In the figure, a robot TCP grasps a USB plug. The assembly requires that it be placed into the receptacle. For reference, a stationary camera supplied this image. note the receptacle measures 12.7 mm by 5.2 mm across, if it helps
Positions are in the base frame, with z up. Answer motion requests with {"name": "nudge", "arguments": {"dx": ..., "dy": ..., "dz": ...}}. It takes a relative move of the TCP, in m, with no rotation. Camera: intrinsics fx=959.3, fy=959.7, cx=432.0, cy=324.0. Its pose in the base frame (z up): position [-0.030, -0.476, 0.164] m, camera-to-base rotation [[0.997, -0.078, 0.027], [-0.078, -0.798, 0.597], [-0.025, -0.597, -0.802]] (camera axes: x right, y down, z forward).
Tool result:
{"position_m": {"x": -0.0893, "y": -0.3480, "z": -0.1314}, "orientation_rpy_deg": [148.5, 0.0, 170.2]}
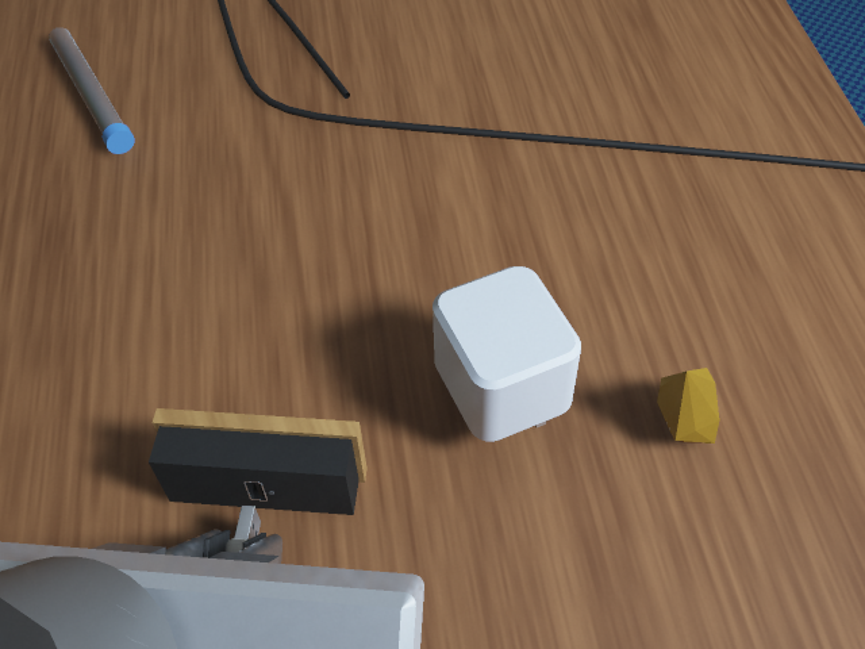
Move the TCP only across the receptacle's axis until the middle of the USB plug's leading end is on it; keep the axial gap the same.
{"name": "nudge", "arguments": {"dx": -0.0001, "dy": 0.0000, "dz": 0.0000}}
